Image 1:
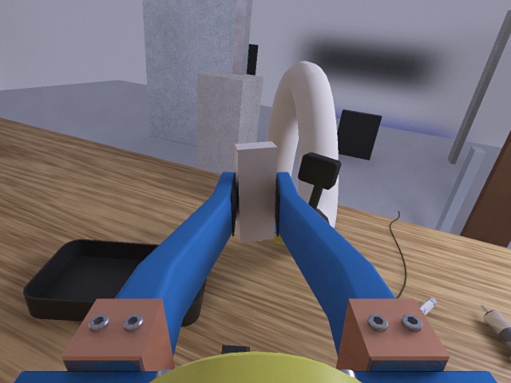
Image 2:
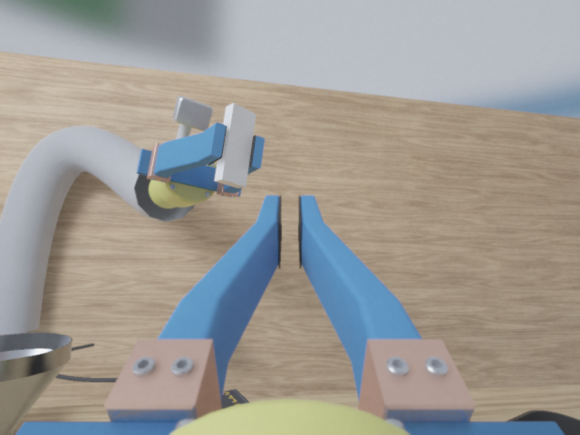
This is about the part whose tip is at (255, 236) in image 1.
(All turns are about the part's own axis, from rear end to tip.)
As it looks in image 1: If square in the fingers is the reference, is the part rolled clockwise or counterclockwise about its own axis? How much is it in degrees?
Counterclockwise, 13 deg

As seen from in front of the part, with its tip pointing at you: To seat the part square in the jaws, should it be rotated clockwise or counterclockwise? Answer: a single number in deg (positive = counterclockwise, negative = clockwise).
13

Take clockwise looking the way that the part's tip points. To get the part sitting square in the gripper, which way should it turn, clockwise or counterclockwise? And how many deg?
Clockwise, 13 deg
